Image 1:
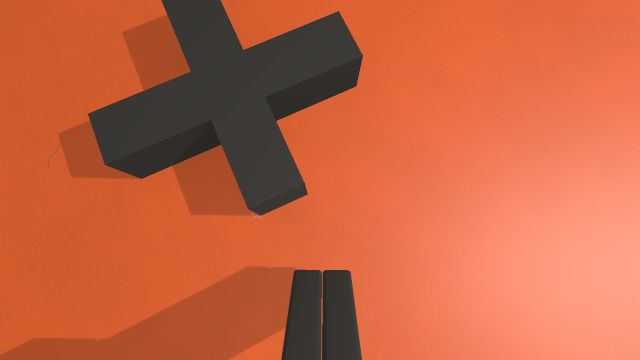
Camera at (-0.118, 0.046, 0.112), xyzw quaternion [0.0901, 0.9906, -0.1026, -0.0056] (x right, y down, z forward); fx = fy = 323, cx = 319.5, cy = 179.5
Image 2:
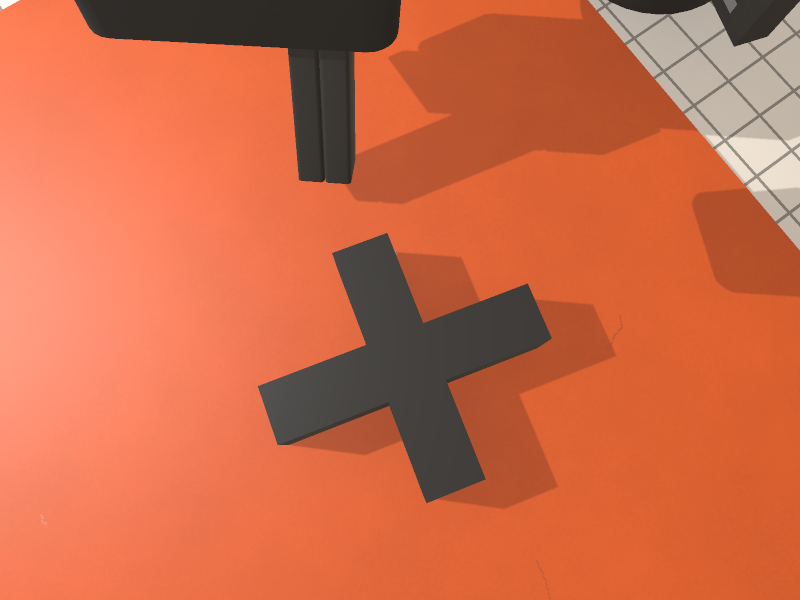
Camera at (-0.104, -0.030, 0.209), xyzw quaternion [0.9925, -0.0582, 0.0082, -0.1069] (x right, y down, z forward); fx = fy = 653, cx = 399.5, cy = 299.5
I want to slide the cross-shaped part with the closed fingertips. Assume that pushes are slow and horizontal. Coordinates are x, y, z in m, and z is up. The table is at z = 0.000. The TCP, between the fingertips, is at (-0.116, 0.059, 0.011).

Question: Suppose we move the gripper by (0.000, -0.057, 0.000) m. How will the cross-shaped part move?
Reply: It slides, and turns counterclockwise by about 20° (seen from above).

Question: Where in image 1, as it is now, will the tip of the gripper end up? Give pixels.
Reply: (291, 115)

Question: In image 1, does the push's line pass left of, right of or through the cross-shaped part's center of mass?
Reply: Right of it
